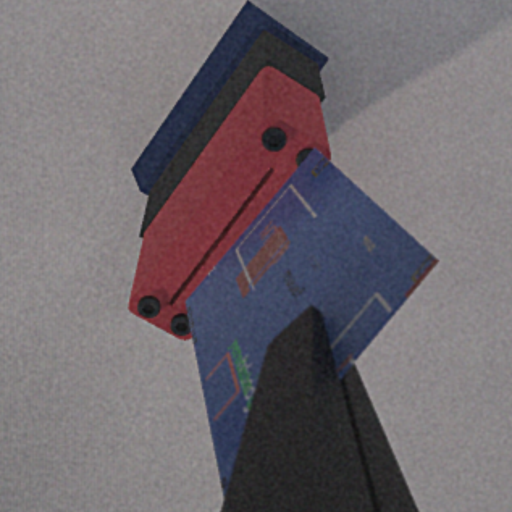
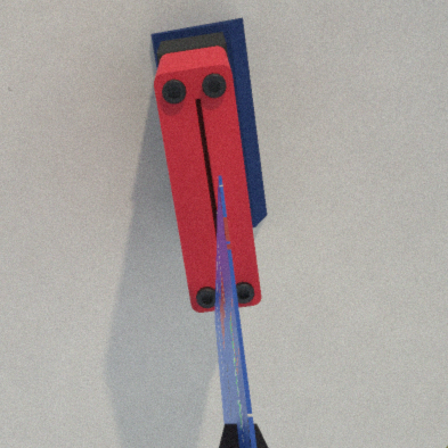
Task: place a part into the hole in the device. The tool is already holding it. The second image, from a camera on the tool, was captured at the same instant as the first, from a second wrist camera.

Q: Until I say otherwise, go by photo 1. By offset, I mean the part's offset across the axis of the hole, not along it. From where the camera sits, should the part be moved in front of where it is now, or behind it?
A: behind

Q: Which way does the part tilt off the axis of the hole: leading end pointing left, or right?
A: left

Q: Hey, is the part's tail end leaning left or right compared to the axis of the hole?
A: right

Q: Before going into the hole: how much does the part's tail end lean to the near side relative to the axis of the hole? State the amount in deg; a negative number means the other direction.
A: +13.8

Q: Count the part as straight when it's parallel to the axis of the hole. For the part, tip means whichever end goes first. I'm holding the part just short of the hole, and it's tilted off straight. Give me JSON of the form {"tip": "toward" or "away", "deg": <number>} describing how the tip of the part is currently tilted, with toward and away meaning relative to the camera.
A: {"tip": "away", "deg": 13.8}

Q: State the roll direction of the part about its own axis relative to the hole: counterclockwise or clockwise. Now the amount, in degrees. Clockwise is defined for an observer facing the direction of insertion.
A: 8.2° clockwise

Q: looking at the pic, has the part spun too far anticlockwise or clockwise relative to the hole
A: clockwise
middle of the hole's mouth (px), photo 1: (219, 239)
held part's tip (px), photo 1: (251, 225)
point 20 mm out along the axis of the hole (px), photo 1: (217, 280)
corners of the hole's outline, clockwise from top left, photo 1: (269, 170), (273, 172), (173, 304), (169, 302)
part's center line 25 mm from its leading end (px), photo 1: (267, 257)
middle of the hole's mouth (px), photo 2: (211, 188)
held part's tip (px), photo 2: (217, 252)
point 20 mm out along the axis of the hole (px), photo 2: (212, 211)
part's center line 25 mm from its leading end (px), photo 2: (224, 314)
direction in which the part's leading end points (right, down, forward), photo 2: [-0.04, -0.59, 0.81]
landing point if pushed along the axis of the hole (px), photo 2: (216, 236)
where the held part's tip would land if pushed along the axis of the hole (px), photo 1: (251, 201)

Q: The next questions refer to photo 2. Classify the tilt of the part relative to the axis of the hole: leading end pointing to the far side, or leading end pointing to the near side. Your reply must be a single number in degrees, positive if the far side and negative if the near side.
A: -16.2

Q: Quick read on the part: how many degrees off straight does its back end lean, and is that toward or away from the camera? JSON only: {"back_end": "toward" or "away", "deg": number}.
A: {"back_end": "away", "deg": 16.2}
